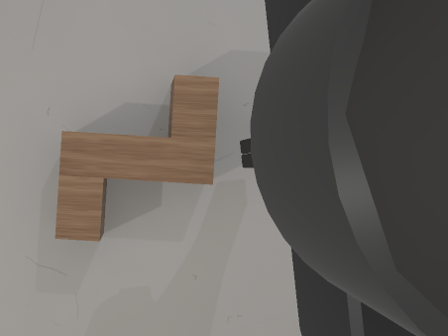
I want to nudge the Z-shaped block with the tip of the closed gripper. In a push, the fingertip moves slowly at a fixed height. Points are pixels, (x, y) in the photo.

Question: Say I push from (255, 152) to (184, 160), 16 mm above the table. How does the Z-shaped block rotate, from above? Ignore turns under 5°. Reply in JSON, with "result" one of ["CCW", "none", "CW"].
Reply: {"result": "none"}
